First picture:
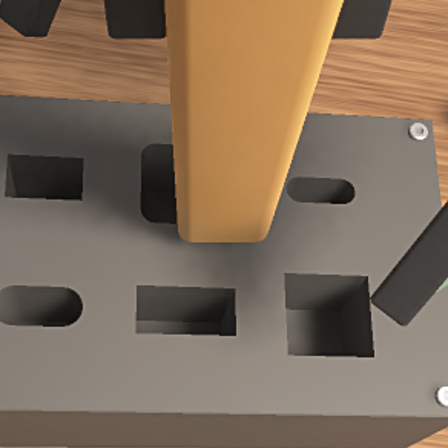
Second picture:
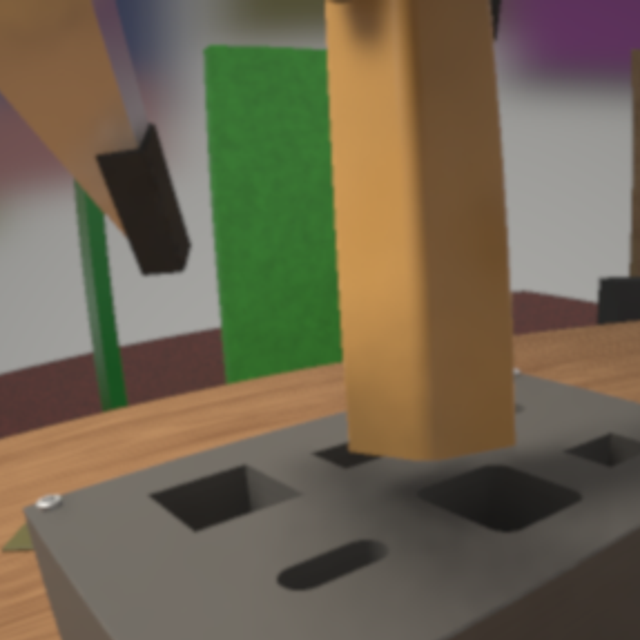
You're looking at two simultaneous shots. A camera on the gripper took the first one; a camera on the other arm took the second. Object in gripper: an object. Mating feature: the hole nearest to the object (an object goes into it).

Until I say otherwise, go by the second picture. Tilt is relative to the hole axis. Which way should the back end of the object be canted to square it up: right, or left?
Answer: It should be canted right.
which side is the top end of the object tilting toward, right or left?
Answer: left
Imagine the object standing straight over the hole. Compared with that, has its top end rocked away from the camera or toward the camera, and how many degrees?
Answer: Away from the camera, 11 degrees.
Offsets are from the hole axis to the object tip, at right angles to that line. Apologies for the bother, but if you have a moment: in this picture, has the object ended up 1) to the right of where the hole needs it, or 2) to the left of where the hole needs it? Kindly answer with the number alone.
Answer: 2
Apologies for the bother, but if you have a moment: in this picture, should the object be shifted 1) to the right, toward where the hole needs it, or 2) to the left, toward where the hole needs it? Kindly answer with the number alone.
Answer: 1
